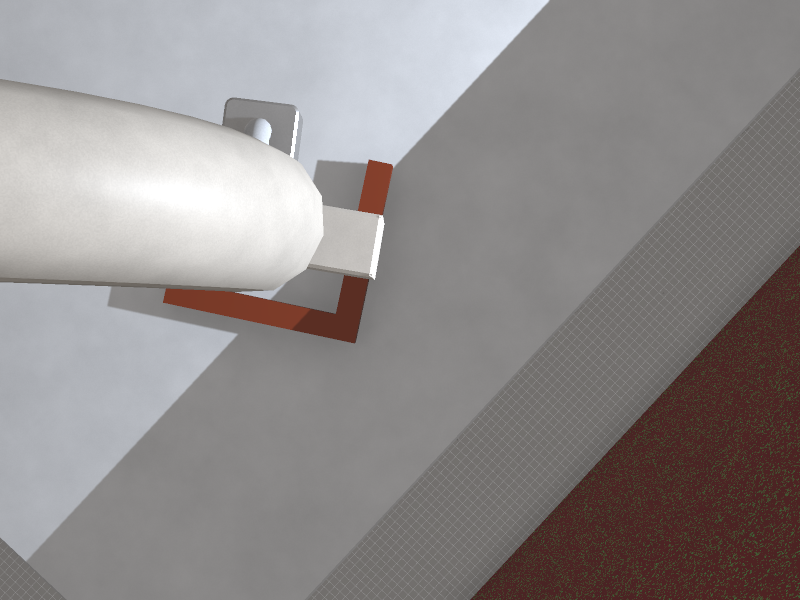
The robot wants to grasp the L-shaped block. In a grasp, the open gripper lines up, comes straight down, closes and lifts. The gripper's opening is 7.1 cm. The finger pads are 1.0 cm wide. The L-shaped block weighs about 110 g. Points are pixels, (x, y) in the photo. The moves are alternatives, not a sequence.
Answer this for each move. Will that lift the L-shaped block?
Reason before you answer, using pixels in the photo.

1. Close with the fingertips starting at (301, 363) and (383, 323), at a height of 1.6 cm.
Way in: clear.
The fingers overlap it by 0.7 cm from their tips.
They meet a corner or a slope.
That's too steep for friction to hold.
Answer: No.

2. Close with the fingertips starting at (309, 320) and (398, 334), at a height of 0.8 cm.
Way in: a finger hits the L-shaped block at (307, 326).
Answer: No.

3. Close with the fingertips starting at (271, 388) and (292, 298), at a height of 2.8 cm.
Way in: clear.
Between the pads: nothing. They close 0.5 cm short of it.
Answer: No.

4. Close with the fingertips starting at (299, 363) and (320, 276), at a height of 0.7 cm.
Way in: clear.
The fingers overlap it by 1.6 cm from their tips.
Width at the pads: 1.8 cm
Once gripped, the pads press on it head-on.
Weight: about 110 g
Center of mass: (308, 279), 3.3 cm horizontally from the middle of where it's gripped
The pads can hold that.
Answer: Yes.

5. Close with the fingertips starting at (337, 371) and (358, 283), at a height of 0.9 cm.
Way in: a finger hits the L-shaped block at (352, 281).
Answer: No.
